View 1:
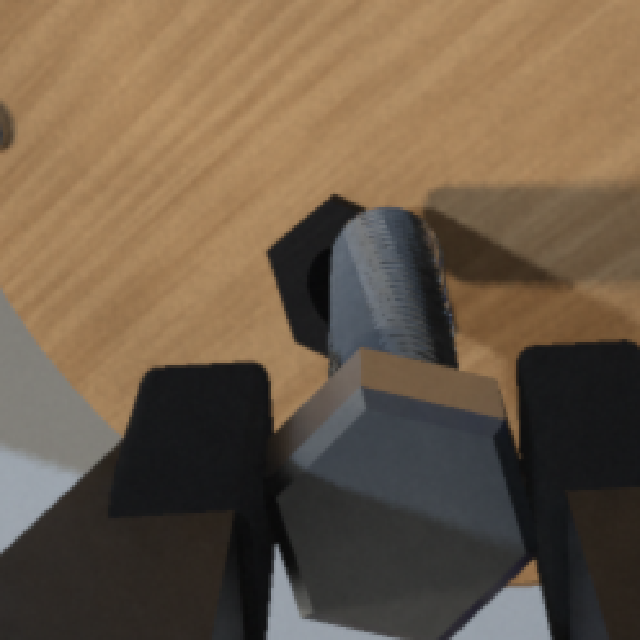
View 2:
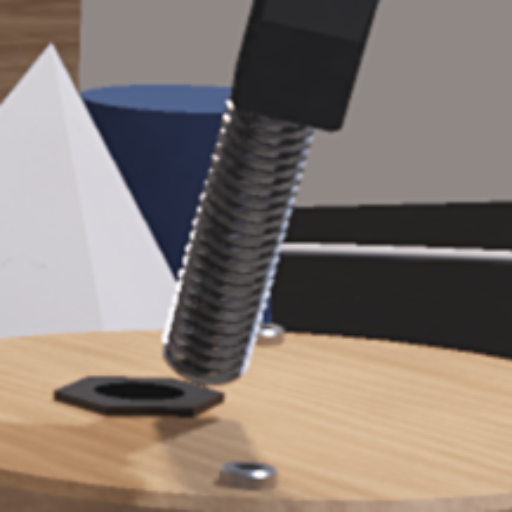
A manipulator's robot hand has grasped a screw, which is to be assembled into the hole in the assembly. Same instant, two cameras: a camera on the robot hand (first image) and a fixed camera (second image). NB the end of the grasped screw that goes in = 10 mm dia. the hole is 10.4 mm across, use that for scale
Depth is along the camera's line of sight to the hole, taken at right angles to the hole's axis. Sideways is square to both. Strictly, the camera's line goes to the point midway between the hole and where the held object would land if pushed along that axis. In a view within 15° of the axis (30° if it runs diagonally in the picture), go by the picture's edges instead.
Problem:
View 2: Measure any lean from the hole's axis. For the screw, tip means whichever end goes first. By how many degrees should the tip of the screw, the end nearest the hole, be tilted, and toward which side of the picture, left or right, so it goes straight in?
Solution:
10.4° to the right

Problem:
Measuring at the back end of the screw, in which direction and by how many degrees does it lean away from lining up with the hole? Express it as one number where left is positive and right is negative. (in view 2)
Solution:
-10.4°

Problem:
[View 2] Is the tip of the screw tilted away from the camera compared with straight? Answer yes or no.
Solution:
yes

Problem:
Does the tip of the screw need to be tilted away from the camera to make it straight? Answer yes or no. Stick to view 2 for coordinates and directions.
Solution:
no

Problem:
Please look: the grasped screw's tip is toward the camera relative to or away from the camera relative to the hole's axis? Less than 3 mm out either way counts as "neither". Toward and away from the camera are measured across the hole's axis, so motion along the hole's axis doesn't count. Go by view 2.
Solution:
toward

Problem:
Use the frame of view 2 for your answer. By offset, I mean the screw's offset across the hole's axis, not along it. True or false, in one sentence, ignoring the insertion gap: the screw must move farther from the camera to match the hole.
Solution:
True, it must move farther from the camera.

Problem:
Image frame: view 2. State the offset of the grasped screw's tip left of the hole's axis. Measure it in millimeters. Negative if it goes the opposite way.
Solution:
-7.0

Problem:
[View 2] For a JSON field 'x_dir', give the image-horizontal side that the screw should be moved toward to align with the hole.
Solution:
left
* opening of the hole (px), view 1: (356, 293)
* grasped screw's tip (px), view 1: (387, 258)
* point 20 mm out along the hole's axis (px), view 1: (253, 400)
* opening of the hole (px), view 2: (139, 391)
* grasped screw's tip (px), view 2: (203, 360)
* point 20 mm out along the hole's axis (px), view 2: (145, 216)
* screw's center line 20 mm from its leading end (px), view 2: (242, 219)
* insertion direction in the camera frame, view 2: [-0.03, 1.00, 0.06]
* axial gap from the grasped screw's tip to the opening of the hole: 5.2 mm
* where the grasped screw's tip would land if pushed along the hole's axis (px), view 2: (201, 405)
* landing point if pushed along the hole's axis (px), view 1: (411, 232)
